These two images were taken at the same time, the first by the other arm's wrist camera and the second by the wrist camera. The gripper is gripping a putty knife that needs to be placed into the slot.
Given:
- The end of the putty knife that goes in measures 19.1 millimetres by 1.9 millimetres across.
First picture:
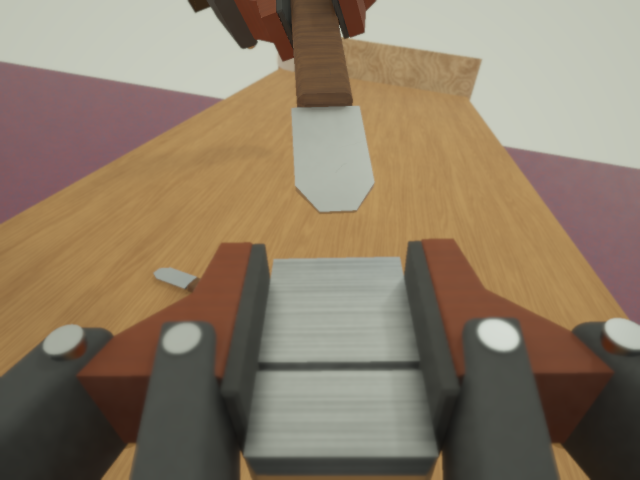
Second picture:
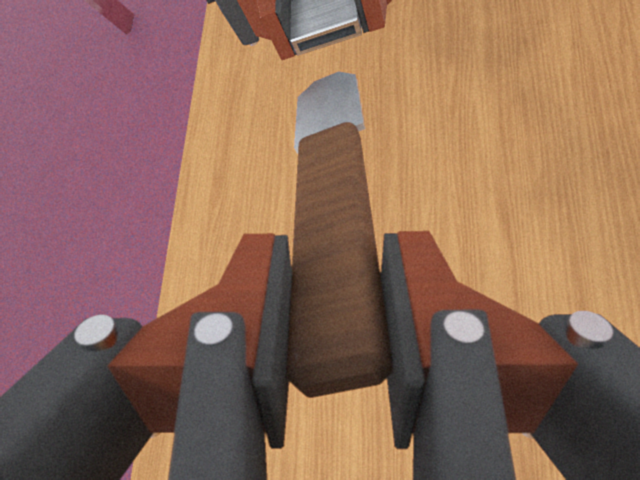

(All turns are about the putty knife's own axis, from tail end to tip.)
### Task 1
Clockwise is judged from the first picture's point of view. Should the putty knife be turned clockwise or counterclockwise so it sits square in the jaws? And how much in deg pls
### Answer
20° counterclockwise

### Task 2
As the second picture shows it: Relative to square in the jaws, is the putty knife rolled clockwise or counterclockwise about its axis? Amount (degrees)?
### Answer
20° counterclockwise

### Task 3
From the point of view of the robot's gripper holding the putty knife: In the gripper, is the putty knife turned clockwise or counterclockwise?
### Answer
Counterclockwise
